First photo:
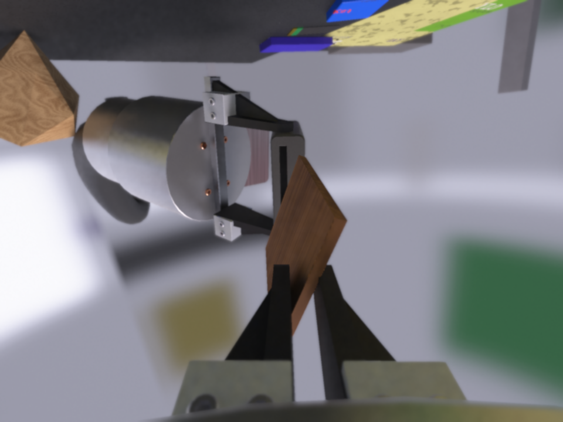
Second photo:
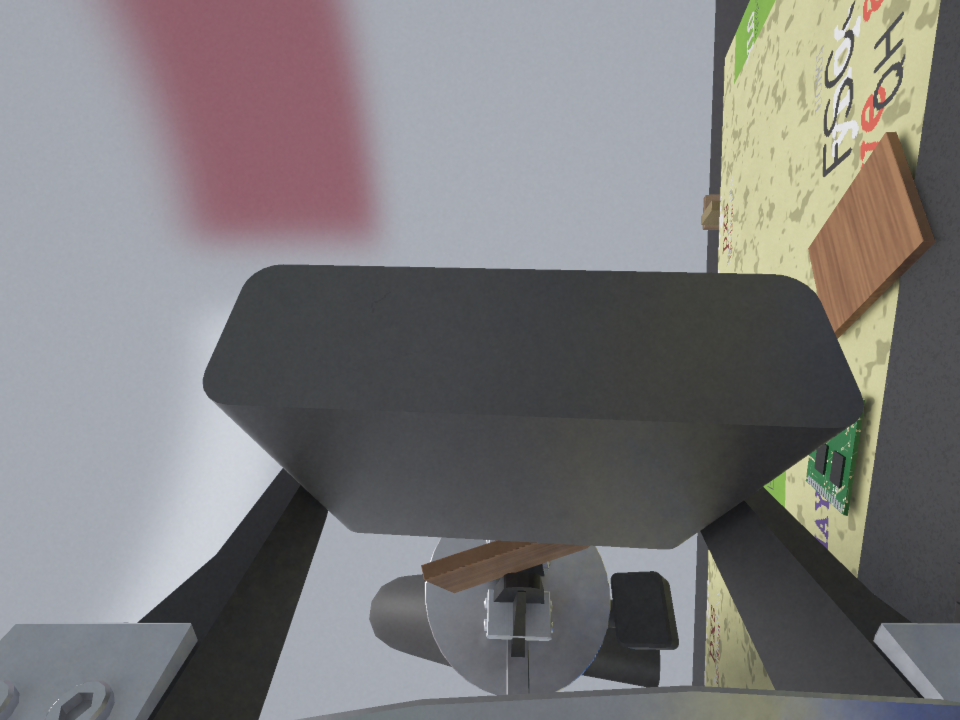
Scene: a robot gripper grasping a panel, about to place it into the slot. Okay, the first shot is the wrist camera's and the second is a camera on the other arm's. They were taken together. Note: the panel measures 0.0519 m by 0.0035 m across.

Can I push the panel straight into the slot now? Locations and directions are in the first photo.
Not yet. Swing the panel's back end 4.7° left, pivoting on its leading end. Turn it 20.0° counterclockwise, as seen from its back end. Move the panel 3.4 mm to the far side. Then push it straight in.
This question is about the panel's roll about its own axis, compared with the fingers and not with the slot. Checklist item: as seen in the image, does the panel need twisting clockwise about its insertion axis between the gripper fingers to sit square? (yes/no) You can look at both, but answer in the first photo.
No
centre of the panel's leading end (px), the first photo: (284, 205)
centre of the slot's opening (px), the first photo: (283, 190)
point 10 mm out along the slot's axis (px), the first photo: (283, 196)
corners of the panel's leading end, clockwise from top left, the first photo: (298, 154), (305, 157), (271, 249), (265, 247)
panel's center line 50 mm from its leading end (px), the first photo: (297, 265)
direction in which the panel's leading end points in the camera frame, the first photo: [-0.08, -0.41, 0.91]
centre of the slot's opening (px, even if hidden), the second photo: (512, 505)
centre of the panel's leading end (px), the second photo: (523, 539)
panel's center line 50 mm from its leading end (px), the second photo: (520, 560)
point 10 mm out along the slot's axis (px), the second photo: (511, 519)
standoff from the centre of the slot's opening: 28.6 mm
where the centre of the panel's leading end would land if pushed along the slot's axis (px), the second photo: (529, 505)
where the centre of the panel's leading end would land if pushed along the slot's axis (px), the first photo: (284, 184)
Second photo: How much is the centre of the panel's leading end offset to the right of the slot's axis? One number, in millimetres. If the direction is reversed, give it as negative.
3.3
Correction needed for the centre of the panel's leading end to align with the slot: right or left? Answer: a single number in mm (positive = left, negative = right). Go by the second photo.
3.3
